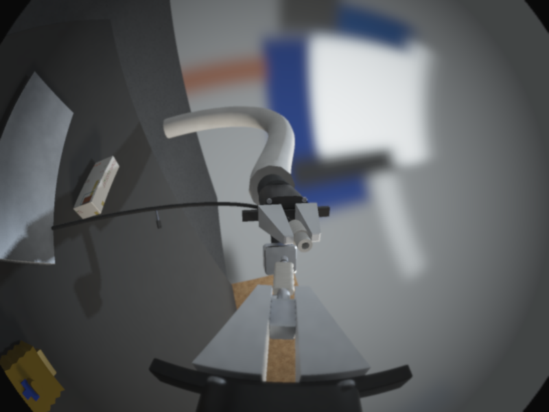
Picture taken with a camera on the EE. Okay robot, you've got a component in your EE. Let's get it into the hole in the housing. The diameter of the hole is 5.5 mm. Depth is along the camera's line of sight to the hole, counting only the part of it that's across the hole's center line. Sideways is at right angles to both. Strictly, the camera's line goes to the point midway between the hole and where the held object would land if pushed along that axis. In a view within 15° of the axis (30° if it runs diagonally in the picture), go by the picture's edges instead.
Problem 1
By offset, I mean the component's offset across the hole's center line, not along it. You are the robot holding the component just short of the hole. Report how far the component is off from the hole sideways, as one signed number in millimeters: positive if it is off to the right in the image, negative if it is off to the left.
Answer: -15.9 mm

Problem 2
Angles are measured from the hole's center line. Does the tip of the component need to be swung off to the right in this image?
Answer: No.

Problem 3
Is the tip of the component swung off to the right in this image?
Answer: Yes.
